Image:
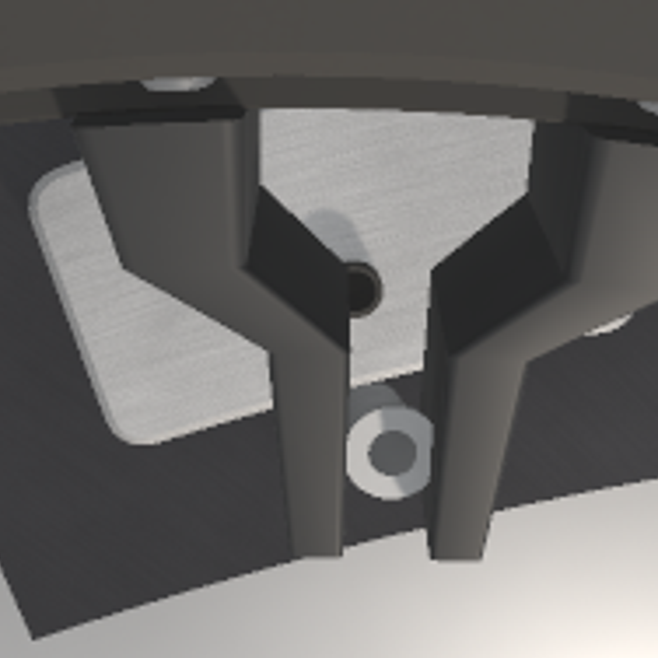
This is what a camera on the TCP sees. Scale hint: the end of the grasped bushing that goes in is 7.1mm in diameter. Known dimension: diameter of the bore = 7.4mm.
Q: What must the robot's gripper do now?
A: Swing the grasped bushing's back end 4 degrees left, pivoting on its tip. Shift the grasped bushing 3 mm up in the image. Then push it straight in.
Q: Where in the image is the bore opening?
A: [354, 291]
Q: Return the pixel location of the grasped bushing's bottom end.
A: [371, 412]
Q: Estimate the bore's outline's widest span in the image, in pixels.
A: 44
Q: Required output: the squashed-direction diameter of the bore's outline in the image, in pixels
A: 40
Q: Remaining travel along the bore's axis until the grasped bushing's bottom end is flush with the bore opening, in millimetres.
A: Can't tell exactly from nearly end-on: probably 64 to 87 mm. A look from the side would settle it.
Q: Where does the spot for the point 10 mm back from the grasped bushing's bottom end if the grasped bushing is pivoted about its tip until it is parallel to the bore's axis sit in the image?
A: [375, 434]
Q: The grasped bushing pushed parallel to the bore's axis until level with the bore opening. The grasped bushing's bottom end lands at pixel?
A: [352, 309]
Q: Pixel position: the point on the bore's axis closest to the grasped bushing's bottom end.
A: [374, 384]
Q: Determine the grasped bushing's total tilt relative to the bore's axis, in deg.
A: 4
